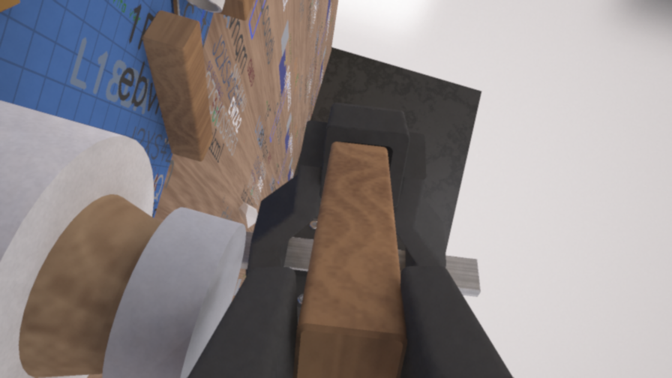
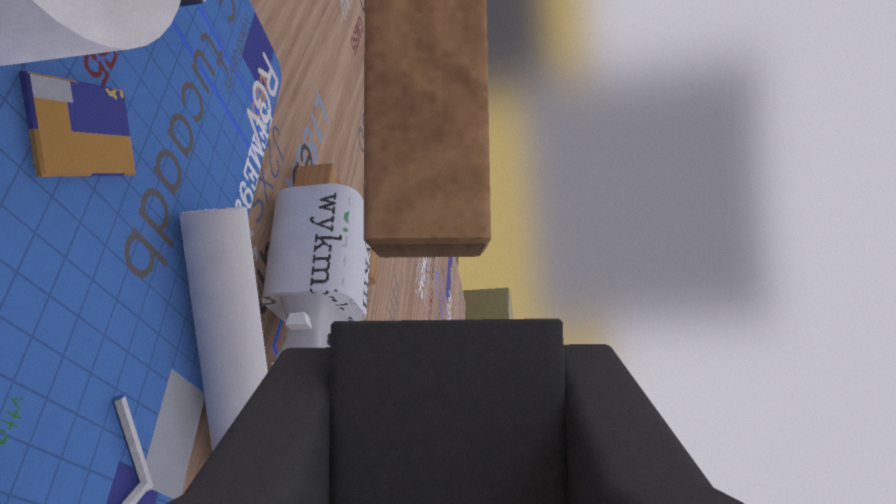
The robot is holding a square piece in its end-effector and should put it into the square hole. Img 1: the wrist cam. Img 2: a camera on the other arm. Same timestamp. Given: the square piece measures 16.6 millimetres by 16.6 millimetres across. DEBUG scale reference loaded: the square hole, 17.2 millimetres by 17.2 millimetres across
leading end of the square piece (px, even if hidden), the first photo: (356, 169)
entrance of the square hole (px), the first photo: (363, 168)
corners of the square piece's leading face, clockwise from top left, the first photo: (334, 142), (385, 148), (378, 194), (329, 188)
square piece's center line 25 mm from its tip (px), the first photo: (354, 208)
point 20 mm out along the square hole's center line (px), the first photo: (362, 196)
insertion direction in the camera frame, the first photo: [0.06, -0.44, 0.90]
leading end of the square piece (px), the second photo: (428, 251)
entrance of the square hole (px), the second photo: (446, 321)
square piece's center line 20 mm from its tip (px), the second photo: (427, 113)
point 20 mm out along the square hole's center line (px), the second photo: (444, 173)
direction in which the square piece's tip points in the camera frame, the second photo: [0.01, 0.99, -0.12]
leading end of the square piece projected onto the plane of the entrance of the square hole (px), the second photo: (429, 321)
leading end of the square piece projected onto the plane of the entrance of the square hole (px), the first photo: (357, 157)
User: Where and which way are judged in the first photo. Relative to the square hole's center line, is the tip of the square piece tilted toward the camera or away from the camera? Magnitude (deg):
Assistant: 0.0°
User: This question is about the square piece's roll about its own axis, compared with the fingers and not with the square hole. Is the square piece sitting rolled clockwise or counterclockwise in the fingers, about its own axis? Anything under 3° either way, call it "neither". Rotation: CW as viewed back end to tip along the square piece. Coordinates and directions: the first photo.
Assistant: clockwise
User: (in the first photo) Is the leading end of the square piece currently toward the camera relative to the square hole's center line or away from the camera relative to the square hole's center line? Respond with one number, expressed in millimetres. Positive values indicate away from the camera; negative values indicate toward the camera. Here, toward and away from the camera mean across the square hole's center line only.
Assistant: -4.0
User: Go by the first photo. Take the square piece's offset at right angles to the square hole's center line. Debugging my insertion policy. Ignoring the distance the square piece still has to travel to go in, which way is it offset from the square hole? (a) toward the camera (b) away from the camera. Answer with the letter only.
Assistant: a
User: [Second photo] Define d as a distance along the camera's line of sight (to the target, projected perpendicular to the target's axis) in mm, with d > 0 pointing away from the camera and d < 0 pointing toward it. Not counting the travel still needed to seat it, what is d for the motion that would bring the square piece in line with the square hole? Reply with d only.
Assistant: -3.8
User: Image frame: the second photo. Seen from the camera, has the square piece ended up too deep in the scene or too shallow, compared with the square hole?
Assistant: Too deep
